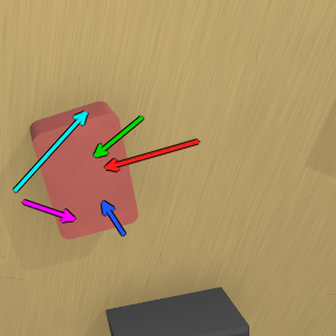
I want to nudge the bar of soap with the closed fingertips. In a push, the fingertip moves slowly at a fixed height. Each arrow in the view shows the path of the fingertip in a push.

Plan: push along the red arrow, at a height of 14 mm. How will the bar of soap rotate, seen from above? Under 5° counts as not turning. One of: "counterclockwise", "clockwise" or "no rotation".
no rotation
